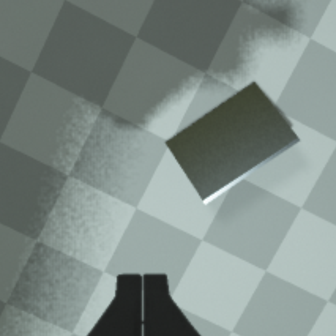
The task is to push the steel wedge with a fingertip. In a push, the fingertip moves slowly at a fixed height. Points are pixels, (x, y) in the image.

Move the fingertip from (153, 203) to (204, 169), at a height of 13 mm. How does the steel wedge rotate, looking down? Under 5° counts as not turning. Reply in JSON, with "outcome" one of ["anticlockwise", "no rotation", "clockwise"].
{"outcome": "no rotation"}

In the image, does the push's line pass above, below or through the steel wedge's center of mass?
Through it

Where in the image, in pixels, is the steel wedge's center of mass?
(233, 147)

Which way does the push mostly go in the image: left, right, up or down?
right
